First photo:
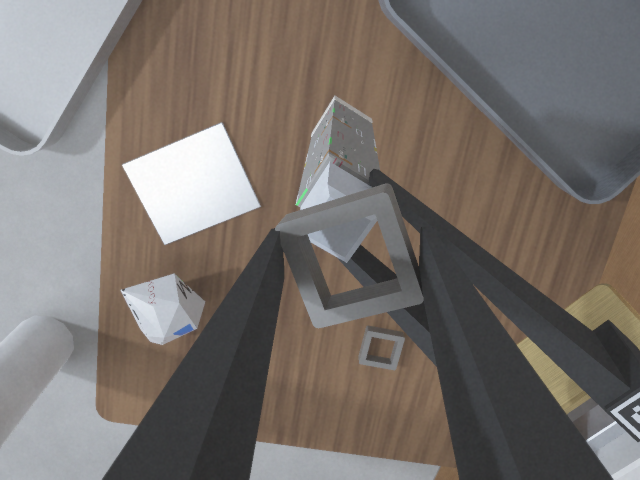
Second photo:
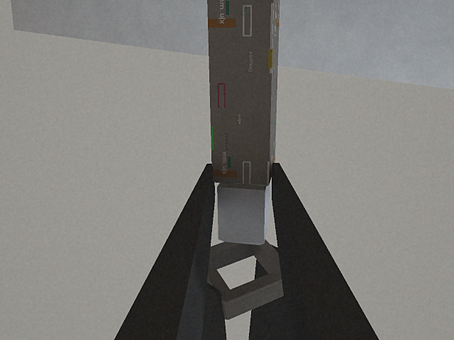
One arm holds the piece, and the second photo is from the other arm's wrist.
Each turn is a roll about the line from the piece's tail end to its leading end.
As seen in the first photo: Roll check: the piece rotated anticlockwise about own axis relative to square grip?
Yes
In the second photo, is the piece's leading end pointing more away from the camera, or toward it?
Toward
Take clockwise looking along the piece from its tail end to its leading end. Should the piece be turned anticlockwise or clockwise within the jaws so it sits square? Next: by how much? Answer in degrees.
Clockwise, 19°
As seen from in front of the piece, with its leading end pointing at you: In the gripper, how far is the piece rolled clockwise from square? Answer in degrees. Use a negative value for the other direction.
19
